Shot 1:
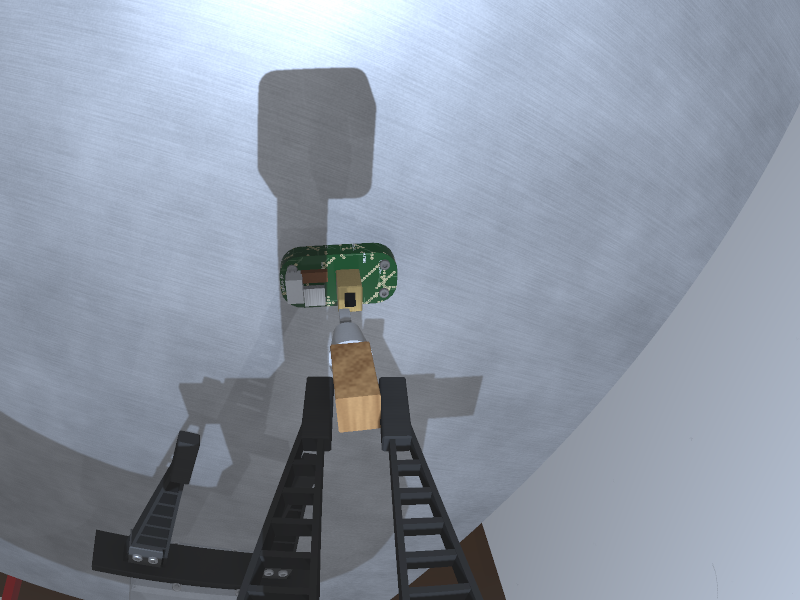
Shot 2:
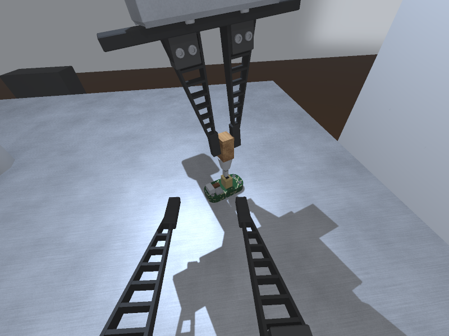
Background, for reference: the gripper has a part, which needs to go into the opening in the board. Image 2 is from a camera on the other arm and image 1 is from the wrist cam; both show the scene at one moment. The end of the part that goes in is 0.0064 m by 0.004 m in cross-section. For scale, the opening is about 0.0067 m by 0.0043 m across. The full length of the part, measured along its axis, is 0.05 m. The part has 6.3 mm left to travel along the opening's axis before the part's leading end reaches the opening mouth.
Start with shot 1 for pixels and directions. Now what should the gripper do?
Move the part 2.9 mm right and 2.4 mm toward the camera. Then slide it straight in.
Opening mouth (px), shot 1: (350, 299)
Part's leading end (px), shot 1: (344, 315)
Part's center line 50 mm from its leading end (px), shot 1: (359, 413)
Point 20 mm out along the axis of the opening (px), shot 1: (354, 331)
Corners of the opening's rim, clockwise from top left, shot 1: (344, 292), (355, 292), (355, 306), (344, 307)
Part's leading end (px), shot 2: (225, 175)
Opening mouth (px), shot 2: (226, 176)
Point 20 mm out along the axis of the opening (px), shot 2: (226, 163)
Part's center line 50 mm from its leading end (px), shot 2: (224, 136)
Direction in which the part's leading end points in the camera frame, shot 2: [0.02, 0.76, 0.65]
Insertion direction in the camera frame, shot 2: [0.03, 0.75, 0.66]
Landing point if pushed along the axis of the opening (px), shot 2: (225, 178)
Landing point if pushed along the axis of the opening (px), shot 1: (343, 305)
